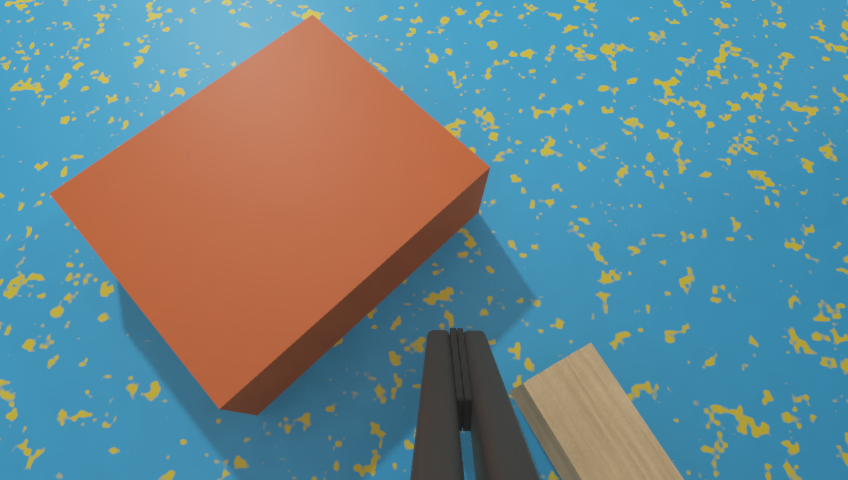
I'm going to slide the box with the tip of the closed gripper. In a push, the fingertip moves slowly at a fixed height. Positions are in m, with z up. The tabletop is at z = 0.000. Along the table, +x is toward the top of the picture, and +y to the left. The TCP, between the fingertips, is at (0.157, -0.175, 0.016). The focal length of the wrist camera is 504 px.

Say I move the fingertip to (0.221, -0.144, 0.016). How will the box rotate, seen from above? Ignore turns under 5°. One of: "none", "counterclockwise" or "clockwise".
counterclockwise

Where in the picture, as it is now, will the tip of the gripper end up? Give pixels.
(358, 146)

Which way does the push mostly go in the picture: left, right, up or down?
up

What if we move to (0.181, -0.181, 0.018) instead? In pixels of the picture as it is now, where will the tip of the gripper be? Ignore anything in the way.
(475, 259)

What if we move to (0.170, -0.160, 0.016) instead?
(403, 295)

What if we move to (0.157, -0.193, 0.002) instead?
(510, 350)

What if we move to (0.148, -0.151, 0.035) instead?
(361, 365)

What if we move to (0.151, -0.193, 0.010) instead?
(519, 365)
